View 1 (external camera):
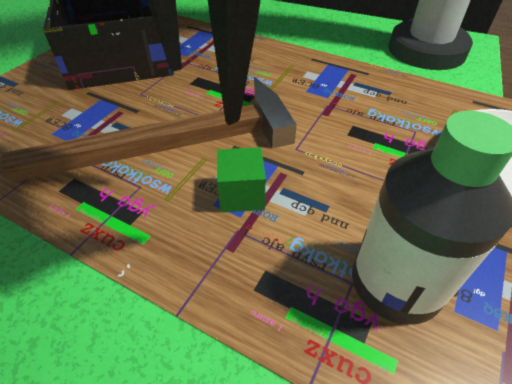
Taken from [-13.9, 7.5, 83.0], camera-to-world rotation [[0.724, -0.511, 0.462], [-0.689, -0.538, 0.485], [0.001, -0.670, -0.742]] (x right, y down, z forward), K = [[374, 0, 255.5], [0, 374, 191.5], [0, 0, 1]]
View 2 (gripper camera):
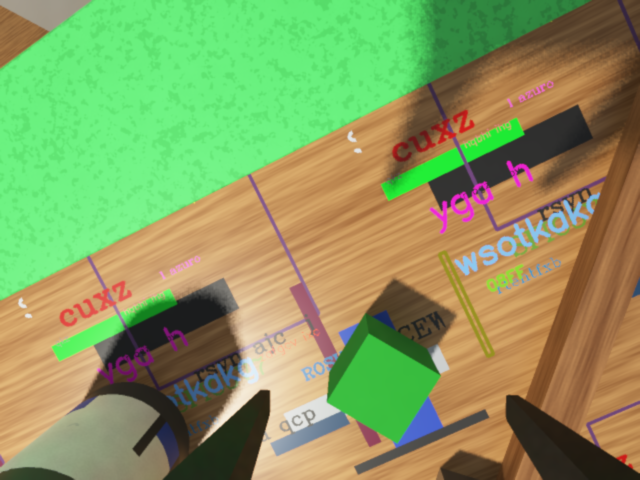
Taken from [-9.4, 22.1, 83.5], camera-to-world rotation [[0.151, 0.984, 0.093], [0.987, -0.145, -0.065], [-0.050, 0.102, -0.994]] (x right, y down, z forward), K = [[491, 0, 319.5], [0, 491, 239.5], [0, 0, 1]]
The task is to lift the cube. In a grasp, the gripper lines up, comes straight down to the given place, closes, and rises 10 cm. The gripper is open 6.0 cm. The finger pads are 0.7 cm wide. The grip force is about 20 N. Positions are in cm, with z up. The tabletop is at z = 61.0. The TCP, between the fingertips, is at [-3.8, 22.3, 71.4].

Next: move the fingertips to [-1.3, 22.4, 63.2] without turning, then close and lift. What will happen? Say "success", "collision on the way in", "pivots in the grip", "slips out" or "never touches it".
success

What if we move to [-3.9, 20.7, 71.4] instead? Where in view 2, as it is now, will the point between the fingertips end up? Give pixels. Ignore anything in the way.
[322, 408]
